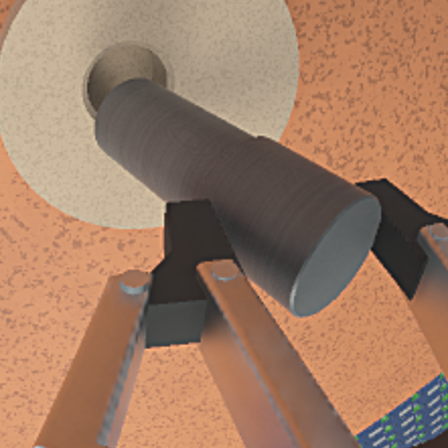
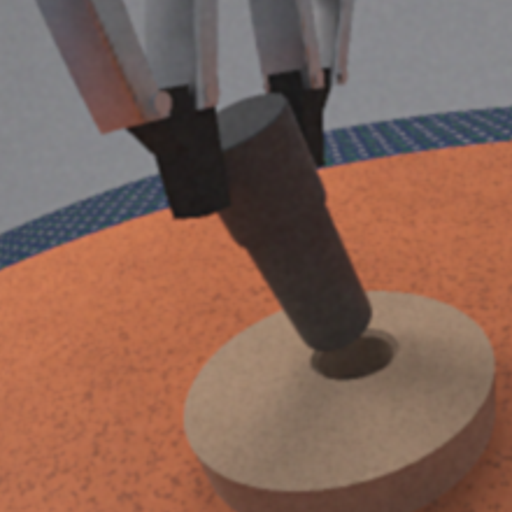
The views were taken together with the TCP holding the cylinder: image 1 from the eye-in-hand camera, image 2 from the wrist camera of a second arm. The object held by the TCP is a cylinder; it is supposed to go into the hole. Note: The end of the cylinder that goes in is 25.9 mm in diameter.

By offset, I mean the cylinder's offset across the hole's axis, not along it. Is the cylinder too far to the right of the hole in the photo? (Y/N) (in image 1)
N
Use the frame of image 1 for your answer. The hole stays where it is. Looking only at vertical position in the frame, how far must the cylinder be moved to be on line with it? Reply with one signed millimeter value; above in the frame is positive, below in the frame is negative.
+6 mm
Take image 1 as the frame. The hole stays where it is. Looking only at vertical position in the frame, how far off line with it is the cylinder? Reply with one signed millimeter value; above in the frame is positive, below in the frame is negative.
-6 mm
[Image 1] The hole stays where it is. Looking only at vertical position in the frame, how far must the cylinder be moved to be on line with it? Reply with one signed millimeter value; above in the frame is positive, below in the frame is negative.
+6 mm
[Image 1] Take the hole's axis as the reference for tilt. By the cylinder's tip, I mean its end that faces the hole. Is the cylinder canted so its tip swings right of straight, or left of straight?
Left
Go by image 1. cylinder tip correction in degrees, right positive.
19
